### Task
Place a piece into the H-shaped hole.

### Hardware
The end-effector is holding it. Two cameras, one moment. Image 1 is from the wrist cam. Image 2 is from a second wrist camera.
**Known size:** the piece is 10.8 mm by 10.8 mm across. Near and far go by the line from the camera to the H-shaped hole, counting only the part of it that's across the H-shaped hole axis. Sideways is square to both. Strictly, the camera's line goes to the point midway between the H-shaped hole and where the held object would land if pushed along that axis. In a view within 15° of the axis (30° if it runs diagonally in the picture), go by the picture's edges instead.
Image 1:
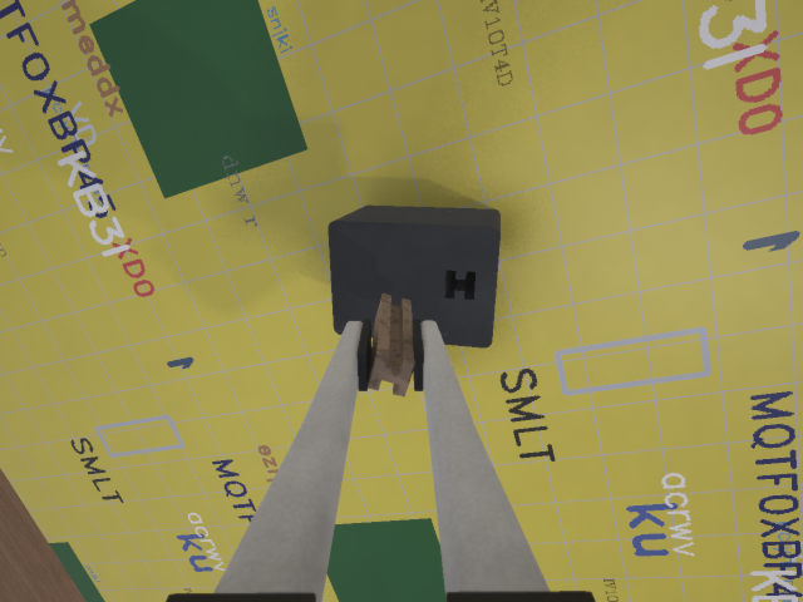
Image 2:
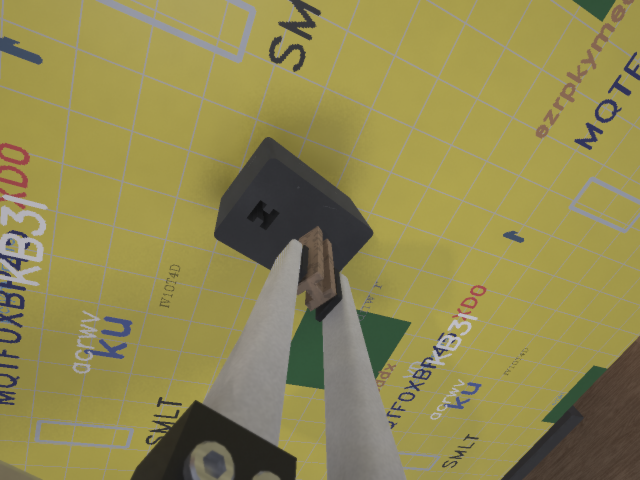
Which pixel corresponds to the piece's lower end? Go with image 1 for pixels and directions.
(392, 309)

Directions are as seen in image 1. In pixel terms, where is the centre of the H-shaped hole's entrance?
(460, 285)

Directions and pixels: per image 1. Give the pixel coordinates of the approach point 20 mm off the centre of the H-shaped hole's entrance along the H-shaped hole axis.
(455, 302)

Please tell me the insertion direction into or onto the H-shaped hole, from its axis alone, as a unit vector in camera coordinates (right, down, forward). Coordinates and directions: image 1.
[0.21, -0.33, 0.92]

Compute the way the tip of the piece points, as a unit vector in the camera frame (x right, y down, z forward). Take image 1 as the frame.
[-0.01, -0.34, 0.94]

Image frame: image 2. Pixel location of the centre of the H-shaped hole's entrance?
(263, 215)

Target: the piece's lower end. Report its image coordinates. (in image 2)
(315, 241)

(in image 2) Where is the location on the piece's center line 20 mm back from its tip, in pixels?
(314, 257)

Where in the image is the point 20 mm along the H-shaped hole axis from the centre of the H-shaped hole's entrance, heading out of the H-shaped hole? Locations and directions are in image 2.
(264, 234)

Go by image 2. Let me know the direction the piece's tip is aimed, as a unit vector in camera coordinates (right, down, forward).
[-0.01, -0.34, 0.94]

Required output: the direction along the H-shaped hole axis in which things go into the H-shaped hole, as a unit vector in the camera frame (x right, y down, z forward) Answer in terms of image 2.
[-0.17, -0.46, 0.87]

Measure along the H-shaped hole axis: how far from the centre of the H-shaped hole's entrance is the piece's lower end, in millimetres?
12.0 mm

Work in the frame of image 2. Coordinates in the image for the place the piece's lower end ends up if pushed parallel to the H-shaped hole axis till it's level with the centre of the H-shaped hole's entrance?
(311, 229)

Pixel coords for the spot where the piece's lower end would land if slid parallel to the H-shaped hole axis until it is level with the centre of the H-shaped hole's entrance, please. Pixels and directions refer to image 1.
(399, 299)

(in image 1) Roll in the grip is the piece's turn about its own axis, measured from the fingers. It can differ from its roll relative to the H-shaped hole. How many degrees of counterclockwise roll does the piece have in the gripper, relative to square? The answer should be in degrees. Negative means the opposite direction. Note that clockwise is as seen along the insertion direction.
-16

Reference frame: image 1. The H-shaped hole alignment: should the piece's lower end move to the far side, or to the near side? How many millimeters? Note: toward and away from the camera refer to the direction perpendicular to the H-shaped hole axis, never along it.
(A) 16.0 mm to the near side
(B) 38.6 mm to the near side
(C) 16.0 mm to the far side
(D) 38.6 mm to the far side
A

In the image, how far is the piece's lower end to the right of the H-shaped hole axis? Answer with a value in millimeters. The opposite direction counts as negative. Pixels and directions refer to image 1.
-18.8

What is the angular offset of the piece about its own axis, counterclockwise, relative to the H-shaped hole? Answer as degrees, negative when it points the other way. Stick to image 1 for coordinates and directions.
-16

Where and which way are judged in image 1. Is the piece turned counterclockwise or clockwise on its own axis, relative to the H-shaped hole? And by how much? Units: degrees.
16° clockwise

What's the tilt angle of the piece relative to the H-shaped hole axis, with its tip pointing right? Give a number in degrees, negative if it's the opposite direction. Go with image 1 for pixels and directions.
-11
